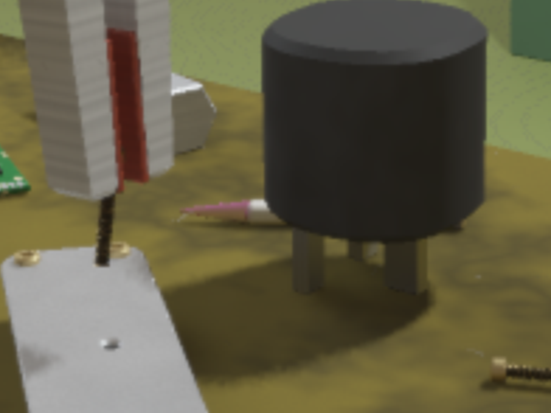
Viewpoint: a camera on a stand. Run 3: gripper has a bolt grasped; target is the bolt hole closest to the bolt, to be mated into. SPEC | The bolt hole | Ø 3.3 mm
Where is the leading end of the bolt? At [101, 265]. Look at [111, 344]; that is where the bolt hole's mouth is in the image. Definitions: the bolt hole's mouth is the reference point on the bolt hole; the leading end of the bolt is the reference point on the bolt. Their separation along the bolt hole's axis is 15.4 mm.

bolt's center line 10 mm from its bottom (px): [106, 211]
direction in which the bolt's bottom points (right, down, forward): [-0.09, 0.99, 0.12]
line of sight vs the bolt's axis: 77 degrees
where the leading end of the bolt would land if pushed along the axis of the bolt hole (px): [104, 343]
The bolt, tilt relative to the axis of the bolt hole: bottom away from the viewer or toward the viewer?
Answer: toward
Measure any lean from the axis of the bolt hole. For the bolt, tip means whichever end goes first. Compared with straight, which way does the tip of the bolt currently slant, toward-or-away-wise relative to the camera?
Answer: Toward the camera
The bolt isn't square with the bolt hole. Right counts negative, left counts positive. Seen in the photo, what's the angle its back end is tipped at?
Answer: -8°
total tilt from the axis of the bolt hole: 12 degrees
